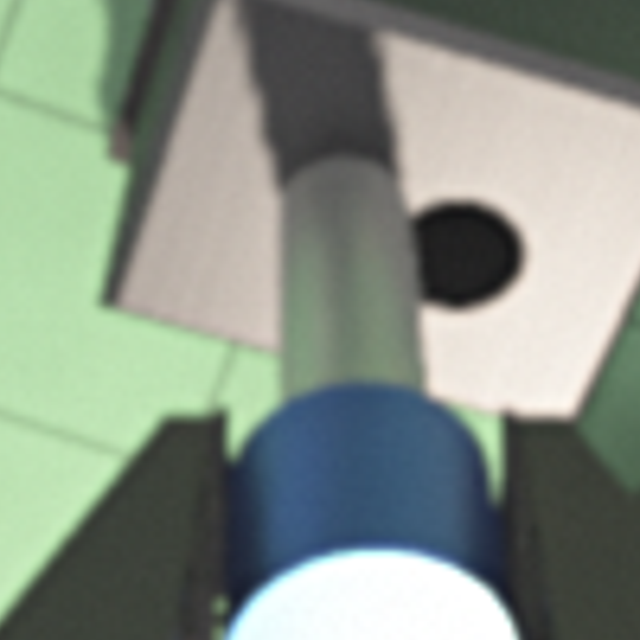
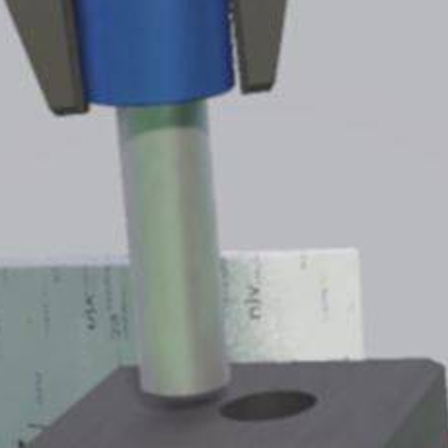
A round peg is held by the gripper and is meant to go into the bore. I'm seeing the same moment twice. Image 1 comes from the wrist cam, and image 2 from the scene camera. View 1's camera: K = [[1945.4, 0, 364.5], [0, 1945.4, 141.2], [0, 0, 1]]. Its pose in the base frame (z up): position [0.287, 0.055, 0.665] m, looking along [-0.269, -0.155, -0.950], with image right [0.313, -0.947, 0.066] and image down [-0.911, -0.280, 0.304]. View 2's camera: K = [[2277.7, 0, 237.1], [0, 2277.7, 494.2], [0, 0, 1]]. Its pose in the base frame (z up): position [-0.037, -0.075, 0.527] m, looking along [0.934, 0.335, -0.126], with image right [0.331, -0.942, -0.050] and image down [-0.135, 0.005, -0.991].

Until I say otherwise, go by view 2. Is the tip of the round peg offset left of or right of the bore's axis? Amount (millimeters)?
Left, 10.1 mm

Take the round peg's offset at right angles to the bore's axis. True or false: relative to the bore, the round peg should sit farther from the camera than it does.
False

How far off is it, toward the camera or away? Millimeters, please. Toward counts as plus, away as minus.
-6.3 mm

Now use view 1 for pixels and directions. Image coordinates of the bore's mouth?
(458, 256)

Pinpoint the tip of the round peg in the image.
(343, 209)

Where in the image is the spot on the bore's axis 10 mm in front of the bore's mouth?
(462, 320)

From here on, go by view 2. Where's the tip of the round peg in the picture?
(186, 389)

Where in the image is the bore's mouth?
(268, 405)

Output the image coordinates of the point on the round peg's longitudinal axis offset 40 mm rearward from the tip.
(158, 76)

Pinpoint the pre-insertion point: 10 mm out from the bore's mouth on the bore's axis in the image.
(258, 329)

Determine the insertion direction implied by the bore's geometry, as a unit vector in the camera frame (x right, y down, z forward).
[0.12, 0.94, 0.33]

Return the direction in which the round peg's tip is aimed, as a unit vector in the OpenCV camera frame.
[0.08, 0.95, 0.32]

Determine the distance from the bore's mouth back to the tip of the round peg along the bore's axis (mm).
1.6 mm

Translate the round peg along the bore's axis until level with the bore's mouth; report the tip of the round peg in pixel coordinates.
(187, 401)

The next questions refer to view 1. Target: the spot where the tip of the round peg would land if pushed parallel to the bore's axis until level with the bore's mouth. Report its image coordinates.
(343, 199)

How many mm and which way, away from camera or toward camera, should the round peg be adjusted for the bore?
6.2 mm away from the camera.
